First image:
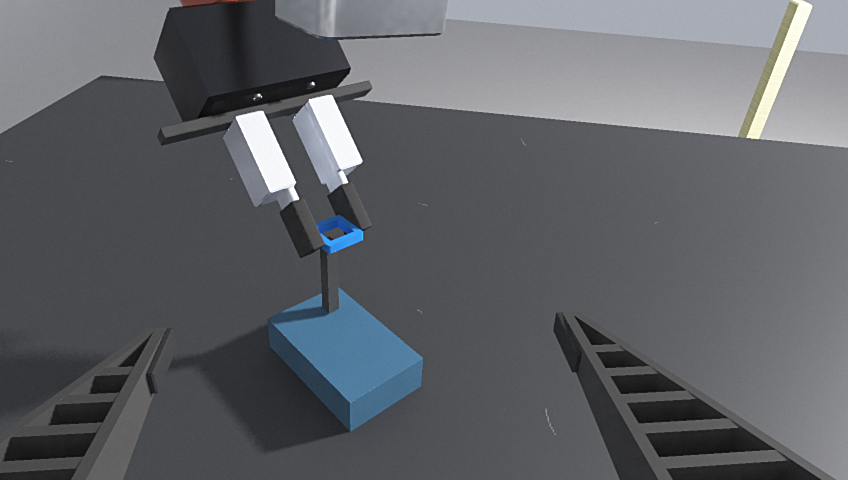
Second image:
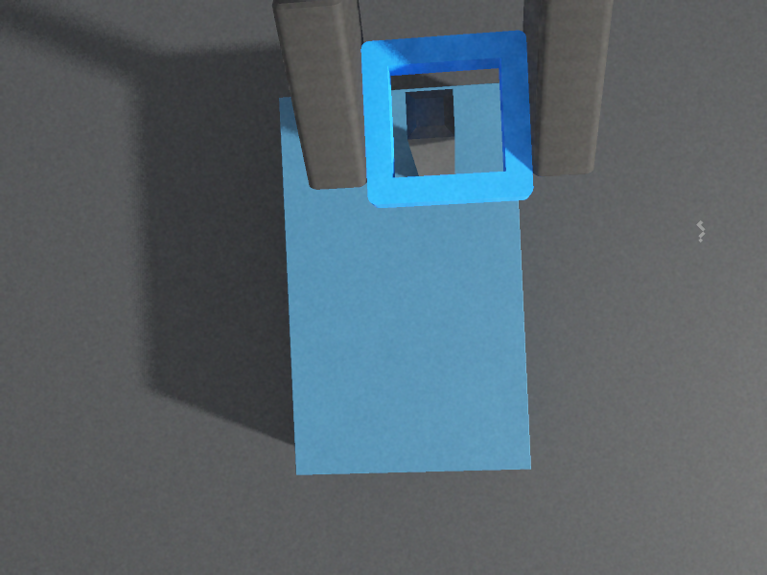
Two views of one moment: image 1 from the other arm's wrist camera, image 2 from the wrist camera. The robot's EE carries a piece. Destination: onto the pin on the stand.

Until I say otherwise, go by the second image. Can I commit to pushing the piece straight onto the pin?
Yes. It's lined up and straight, so push it straight on.
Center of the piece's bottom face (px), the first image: (334, 237)
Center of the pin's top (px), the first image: (328, 239)
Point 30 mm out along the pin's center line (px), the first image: (326, 193)
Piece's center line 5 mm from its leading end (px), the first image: (334, 230)
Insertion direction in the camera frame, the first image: [-0.06, 0.83, 0.55]
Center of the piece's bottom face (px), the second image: (446, 125)
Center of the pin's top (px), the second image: (429, 112)
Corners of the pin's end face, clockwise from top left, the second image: (415, 98), (443, 97), (444, 125), (416, 126)
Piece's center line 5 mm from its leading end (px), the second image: (446, 118)
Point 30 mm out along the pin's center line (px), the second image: (421, 54)
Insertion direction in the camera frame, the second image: [0.09, 0.00, 1.00]
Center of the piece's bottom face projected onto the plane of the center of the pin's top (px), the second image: (446, 127)
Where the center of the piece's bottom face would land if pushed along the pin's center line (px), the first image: (334, 239)
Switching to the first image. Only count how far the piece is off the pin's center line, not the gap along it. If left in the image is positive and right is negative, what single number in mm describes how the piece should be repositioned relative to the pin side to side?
+3.5 mm
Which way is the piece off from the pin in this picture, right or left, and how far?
Right, 3.5 mm
